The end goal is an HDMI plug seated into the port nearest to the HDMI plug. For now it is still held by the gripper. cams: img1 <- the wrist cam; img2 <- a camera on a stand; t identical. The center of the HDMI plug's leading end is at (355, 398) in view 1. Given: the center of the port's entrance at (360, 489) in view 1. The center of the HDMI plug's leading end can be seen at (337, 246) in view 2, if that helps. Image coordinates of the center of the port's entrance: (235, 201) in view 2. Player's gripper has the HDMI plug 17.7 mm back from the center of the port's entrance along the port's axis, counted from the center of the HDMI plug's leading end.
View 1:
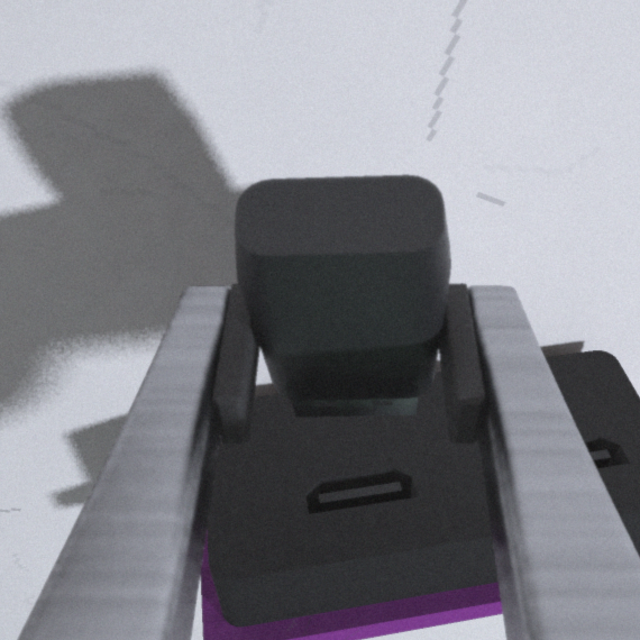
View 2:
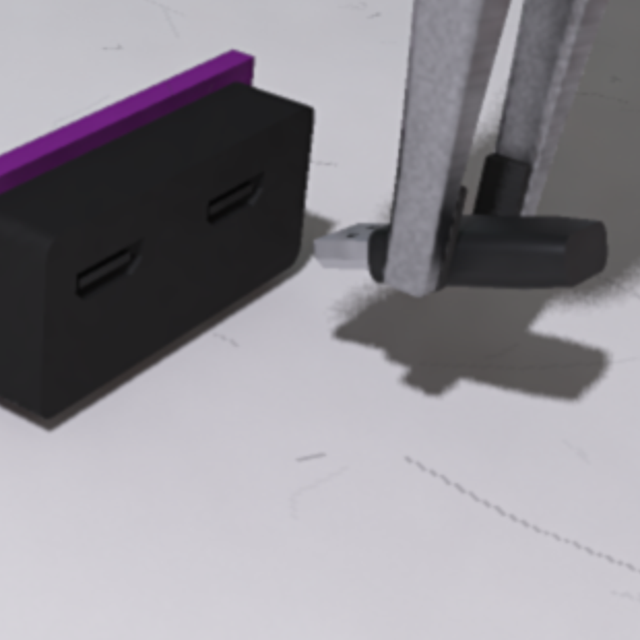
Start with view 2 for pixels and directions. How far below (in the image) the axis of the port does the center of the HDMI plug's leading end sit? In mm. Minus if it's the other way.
+0.8
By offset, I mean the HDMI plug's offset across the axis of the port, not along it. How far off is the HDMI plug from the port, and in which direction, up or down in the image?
0.8 mm down
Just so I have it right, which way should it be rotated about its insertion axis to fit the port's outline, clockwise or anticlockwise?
Anticlockwise
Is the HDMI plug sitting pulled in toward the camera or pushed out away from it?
Pushed out away from the camera, 1.0 mm.
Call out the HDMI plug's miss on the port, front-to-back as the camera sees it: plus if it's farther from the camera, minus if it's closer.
+1.0 mm
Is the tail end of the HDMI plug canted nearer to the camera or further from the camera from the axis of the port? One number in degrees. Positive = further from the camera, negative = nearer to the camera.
-4
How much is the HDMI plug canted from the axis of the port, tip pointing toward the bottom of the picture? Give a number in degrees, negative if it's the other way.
+17
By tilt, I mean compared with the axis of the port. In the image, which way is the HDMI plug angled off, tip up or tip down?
Tip down
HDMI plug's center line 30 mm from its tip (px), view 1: (343, 264)
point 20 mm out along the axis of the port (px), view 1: (361, 393)
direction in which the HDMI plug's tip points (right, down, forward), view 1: [0.04, 0.45, 0.89]
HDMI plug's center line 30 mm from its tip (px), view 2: (535, 252)
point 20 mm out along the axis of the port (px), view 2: (350, 245)
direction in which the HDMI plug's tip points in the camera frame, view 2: [-0.80, 0.00, 0.59]
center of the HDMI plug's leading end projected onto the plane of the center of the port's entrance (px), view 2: (236, 207)
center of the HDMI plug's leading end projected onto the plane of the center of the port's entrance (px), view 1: (355, 482)
